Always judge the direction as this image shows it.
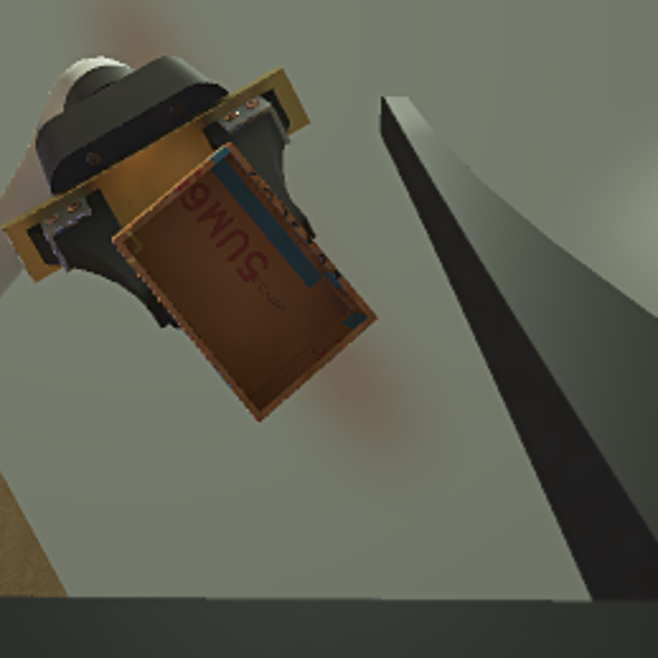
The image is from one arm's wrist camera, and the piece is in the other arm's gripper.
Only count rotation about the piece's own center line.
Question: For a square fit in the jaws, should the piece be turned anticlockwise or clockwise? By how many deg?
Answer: clockwise, 10°

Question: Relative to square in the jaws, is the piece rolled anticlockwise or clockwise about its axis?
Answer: anticlockwise
